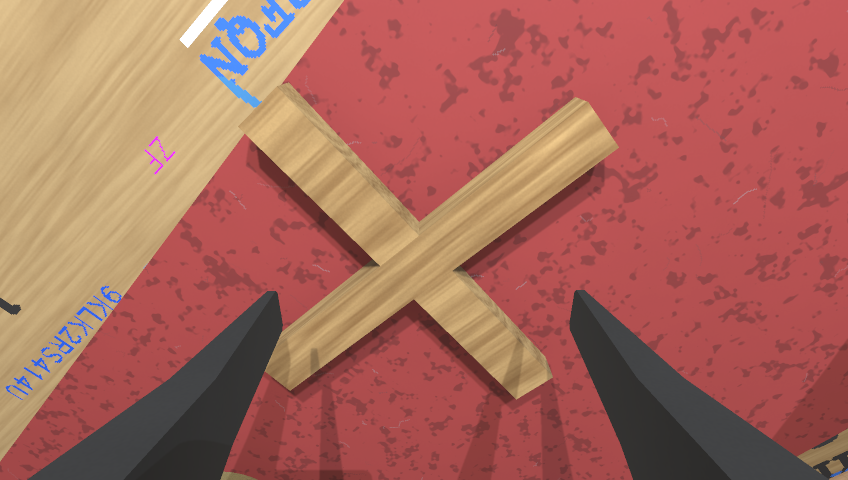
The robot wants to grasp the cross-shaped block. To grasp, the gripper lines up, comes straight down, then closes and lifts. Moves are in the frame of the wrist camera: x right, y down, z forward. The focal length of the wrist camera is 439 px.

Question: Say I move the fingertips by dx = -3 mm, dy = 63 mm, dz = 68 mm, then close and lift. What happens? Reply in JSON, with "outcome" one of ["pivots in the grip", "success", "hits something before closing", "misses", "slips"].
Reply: {"outcome": "misses"}

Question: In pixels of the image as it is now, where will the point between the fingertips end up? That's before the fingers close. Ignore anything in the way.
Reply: (419, 418)

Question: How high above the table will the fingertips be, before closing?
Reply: 9 mm

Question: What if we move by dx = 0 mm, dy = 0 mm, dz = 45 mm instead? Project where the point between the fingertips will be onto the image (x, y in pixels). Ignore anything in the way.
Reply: (425, 291)

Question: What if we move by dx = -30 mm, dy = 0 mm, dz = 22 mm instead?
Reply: (345, 299)
